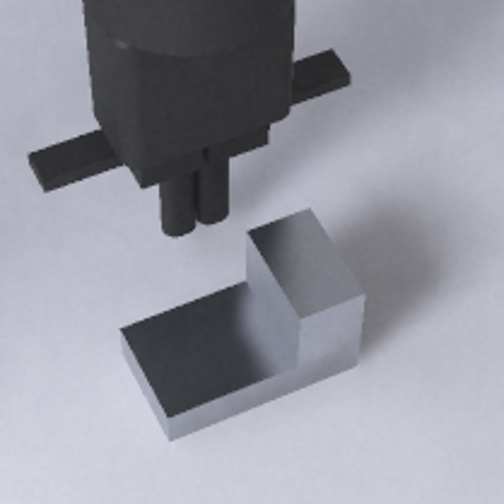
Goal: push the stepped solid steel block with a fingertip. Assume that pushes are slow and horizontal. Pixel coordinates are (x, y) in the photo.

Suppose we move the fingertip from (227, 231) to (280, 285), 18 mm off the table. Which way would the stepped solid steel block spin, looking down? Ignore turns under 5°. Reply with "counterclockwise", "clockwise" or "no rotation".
clockwise
